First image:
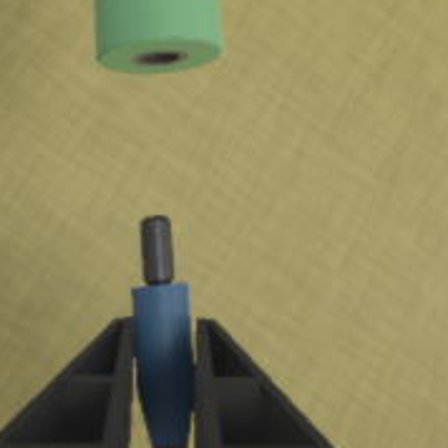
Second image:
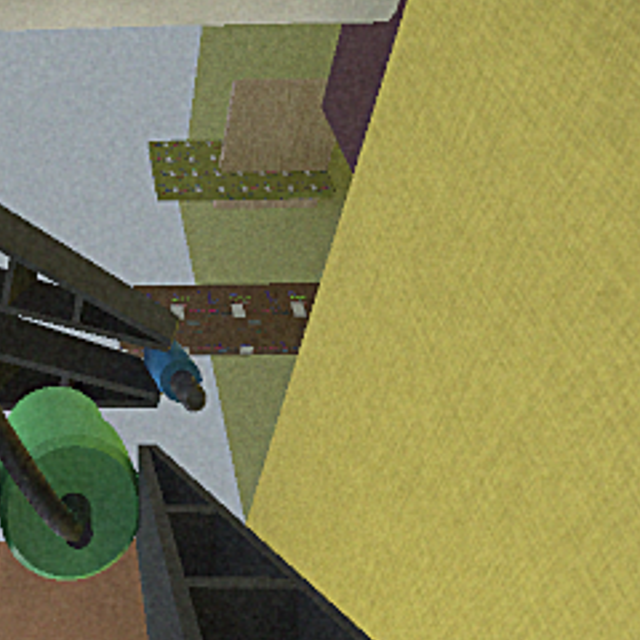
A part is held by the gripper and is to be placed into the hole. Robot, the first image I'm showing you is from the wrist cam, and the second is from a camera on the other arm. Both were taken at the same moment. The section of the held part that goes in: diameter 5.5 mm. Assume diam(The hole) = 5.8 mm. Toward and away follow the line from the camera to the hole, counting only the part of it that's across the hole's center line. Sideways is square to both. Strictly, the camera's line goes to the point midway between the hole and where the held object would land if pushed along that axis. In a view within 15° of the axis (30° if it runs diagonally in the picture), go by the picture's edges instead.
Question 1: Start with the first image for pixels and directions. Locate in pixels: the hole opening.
[160, 58]
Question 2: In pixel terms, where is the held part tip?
[154, 216]
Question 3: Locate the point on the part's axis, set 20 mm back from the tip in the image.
[163, 344]
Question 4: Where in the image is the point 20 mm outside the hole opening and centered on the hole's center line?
[171, 202]
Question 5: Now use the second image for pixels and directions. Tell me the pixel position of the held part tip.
[195, 400]
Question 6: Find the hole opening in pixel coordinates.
[54, 438]
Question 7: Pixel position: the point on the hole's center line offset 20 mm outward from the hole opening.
[43, 394]
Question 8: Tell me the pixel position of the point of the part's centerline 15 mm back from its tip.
[176, 373]
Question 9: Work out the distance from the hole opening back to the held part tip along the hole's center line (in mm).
19.5
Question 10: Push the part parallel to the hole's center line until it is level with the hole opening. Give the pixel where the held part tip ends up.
[227, 443]
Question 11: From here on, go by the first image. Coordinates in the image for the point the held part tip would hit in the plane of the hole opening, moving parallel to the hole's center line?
[147, 105]
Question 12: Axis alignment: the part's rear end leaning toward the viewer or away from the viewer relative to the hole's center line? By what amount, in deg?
0°
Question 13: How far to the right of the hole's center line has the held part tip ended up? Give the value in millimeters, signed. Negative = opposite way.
-2.7
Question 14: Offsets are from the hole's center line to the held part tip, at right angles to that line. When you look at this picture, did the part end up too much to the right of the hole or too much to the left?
left
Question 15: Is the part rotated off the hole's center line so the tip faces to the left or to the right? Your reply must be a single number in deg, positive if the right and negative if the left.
0
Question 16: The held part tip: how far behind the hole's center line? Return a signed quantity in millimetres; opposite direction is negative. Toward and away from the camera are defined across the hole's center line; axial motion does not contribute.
31.7
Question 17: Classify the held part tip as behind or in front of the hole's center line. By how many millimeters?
31.7 mm behind
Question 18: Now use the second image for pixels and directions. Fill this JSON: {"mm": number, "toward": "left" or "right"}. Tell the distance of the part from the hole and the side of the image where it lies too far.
{"mm": 27.3, "toward": "right"}
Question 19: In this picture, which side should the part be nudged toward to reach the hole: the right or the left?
It should be nudged toward the left.
